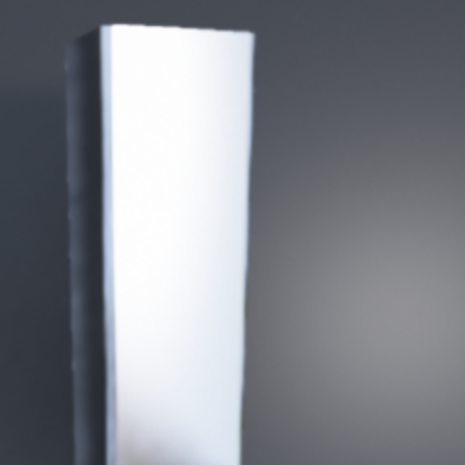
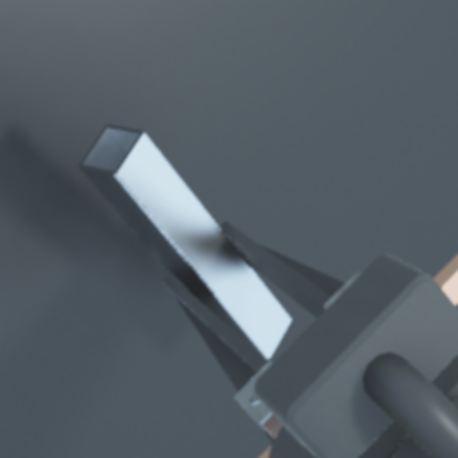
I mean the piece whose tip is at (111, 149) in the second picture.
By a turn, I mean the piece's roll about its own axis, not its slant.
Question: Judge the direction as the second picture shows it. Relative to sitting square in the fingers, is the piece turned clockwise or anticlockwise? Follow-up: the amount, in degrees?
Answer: 19° anticlockwise

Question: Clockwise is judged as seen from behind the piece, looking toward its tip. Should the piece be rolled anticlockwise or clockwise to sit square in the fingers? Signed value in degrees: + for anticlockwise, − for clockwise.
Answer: 19

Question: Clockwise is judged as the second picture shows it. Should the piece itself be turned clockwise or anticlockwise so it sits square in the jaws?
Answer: clockwise
